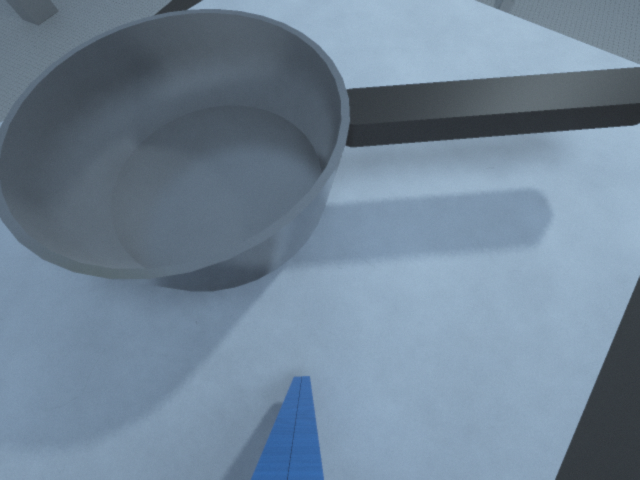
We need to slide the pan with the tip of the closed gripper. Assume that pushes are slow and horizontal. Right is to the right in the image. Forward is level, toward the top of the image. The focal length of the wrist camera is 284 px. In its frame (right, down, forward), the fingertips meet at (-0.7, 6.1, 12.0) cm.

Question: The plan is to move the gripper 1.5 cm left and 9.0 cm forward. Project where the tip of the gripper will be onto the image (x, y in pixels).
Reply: (279, 200)

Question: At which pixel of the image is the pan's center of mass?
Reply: (226, 162)

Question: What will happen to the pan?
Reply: It slides, and turns counterclockwise by about 15° (seen from above).

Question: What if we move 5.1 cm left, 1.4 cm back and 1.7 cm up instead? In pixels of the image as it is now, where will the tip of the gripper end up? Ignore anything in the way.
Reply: (151, 432)
